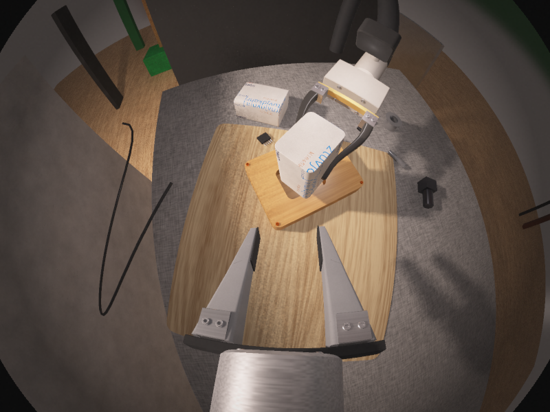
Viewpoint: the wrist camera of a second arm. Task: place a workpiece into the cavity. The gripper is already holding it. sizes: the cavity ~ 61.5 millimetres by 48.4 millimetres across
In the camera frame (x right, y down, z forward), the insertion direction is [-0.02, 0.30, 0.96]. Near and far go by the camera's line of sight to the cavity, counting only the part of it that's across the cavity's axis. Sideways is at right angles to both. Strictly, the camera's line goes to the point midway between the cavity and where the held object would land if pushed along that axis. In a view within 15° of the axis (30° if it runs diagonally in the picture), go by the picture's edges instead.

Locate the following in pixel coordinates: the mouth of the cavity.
(301, 177)
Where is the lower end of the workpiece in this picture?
(306, 172)
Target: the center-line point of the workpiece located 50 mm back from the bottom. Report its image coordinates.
(309, 154)
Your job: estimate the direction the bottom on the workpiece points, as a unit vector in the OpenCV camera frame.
[0.10, 0.24, 0.96]
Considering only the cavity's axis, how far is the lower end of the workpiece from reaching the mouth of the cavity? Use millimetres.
Hard to tell at this size: roughly 17 to 46 mm. A closer look would help.
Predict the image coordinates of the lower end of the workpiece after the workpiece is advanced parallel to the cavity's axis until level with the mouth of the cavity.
(304, 179)
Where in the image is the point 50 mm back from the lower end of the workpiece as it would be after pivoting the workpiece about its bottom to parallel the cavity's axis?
(314, 152)
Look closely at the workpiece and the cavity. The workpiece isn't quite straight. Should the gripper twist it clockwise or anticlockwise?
clockwise
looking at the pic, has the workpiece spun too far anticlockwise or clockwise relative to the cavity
anticlockwise
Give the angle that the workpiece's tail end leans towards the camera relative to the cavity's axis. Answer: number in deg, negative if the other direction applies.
+5
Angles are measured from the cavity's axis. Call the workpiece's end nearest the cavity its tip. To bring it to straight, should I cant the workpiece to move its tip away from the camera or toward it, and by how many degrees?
Tip toward the camera, 5°
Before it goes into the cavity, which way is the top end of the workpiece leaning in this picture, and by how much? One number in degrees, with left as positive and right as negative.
5°
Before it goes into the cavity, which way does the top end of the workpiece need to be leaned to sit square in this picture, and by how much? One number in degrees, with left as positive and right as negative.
-5°
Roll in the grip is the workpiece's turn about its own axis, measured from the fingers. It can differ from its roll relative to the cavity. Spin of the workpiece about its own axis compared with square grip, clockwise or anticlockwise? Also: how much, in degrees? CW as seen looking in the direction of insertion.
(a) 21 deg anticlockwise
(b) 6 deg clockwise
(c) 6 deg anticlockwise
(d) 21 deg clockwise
b
